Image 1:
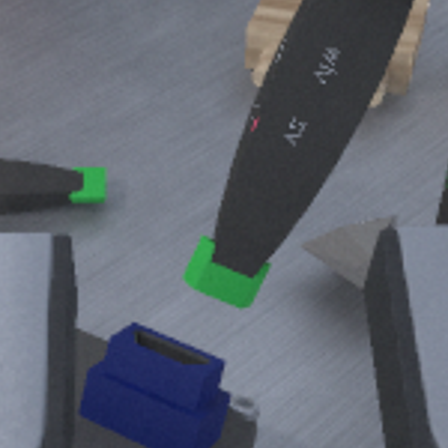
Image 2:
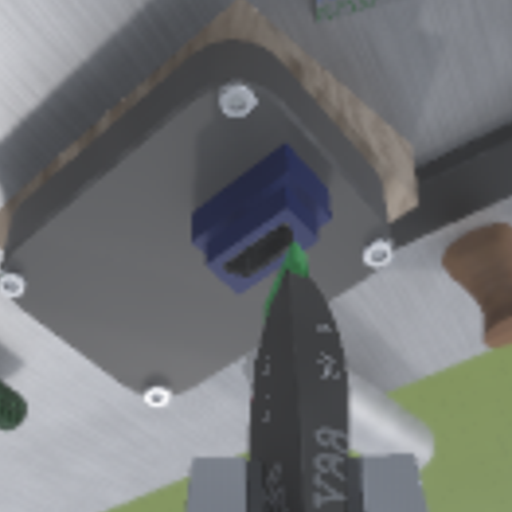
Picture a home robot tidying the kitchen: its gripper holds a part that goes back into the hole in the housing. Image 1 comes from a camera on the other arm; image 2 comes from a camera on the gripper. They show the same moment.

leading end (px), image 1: (216, 296)
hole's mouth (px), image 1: (167, 349)
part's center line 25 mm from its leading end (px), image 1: (277, 169)
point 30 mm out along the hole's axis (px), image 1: (203, 197)
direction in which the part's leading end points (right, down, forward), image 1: [-0.40, 0.88, 0.26]
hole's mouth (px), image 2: (261, 253)
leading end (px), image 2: (287, 276)
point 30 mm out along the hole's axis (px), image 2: (265, 365)
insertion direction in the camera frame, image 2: [0.02, -0.77, 0.64]
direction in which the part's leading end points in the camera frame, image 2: [0.04, -0.59, 0.80]
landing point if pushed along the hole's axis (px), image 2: (284, 231)
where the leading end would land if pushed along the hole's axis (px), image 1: (200, 360)
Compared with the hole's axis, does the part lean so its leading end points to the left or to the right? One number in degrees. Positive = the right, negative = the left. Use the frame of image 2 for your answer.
0
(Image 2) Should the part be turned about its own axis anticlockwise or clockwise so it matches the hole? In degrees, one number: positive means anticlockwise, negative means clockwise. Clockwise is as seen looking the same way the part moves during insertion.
-28
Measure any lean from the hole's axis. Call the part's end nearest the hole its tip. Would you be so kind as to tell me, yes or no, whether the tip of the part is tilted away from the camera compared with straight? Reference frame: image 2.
Yes
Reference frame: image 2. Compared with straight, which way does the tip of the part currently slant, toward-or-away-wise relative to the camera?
Away from the camera
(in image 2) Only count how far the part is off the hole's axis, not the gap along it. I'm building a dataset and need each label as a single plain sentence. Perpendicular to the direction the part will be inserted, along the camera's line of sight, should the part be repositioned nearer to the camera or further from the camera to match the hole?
It should be repositioned further from the camera.
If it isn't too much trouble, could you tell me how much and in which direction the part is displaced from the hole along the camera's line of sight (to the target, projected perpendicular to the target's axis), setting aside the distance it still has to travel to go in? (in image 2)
5 mm toward the camera
